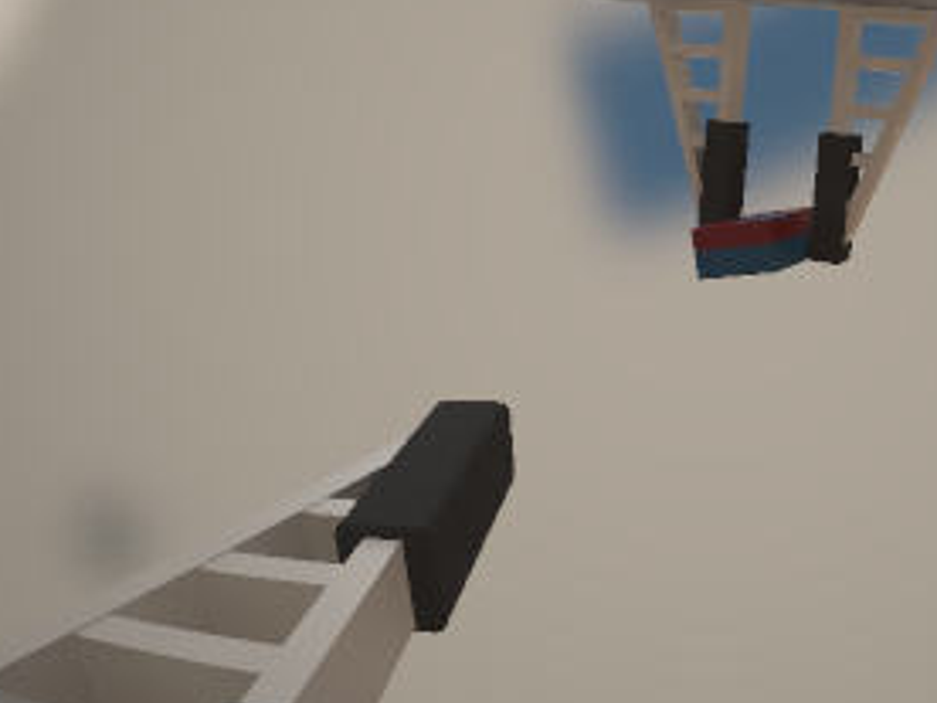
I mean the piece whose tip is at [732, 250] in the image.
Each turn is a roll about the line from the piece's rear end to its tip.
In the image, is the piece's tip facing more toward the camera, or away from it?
toward
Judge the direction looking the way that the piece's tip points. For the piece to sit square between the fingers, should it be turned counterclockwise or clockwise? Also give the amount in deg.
15° counterclockwise
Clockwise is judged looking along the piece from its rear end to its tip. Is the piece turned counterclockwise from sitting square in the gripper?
no
